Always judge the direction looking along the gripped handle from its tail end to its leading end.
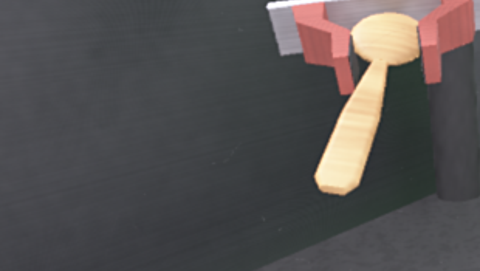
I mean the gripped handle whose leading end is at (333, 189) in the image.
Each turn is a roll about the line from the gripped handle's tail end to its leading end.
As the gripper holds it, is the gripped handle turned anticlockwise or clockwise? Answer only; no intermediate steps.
anticlockwise
